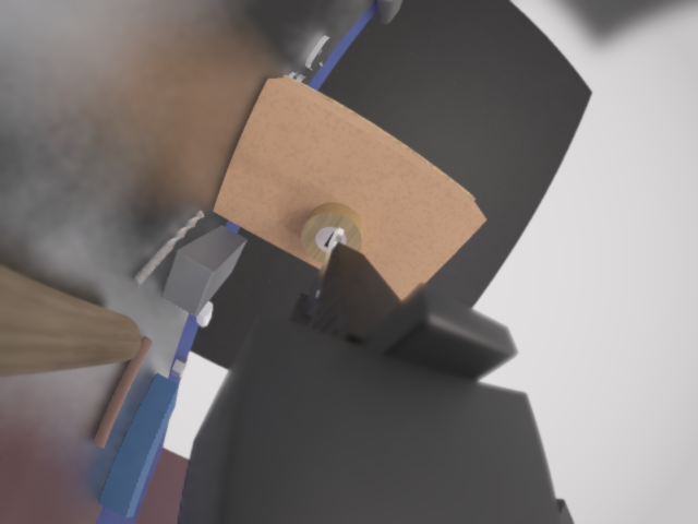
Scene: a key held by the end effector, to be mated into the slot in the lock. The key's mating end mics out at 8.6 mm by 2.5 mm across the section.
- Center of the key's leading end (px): (337, 232)
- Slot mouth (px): (331, 240)
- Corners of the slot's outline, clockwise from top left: (333, 231), (338, 235), (329, 248), (323, 245)
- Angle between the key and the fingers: 5.6°
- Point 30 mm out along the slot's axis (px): (320, 281)
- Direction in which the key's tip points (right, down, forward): [0.08, -0.59, 0.81]
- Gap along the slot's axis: 4.5 mm
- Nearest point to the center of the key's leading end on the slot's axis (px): (329, 245)
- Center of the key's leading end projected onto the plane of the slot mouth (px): (338, 227)
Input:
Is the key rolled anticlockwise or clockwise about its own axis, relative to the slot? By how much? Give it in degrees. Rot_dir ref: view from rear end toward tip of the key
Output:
0.0°
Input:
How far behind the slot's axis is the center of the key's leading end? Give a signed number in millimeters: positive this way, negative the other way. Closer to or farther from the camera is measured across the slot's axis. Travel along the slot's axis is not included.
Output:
-7.6
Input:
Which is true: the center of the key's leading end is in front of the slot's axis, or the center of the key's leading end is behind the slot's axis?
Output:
In front
